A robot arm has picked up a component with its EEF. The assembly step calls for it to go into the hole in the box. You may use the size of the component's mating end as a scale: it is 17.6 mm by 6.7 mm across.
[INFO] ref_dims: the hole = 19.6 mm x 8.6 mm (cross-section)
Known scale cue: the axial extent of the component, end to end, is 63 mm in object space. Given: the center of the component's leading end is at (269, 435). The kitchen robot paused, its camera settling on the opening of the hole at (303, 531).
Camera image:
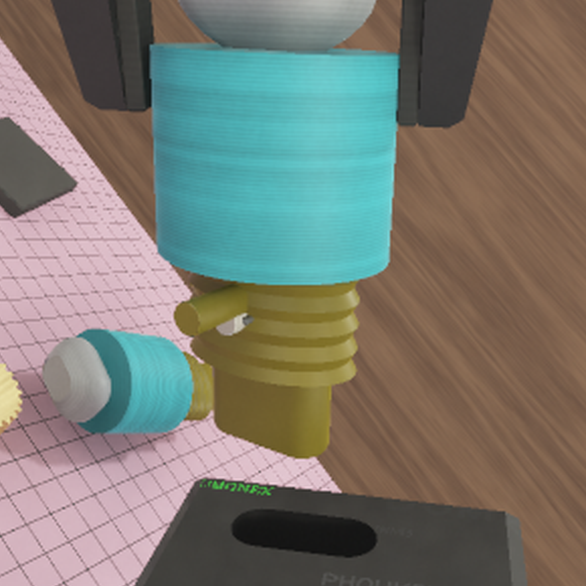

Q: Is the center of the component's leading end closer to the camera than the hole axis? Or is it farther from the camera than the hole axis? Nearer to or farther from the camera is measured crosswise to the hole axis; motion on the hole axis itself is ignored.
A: Farther
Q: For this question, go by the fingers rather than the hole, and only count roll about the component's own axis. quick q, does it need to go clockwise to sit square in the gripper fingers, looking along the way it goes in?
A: no
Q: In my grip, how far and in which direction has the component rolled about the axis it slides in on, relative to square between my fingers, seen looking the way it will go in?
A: 24.0° clockwise
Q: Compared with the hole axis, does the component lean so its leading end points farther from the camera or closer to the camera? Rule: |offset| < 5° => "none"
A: none
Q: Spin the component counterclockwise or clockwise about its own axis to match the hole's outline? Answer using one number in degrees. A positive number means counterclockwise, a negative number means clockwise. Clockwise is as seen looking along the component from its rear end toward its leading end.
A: 24.0
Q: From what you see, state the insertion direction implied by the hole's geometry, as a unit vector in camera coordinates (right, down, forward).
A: [-0.03, 0.95, 0.33]
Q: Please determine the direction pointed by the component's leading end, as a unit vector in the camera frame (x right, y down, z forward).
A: [-0.03, 0.95, 0.33]
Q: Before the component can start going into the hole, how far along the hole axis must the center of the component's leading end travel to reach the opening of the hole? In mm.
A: 11 mm
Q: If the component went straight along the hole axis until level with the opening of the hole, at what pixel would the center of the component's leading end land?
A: (268, 506)
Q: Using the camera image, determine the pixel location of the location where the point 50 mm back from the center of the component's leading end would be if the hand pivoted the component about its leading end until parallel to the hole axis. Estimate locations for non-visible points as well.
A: (274, 45)
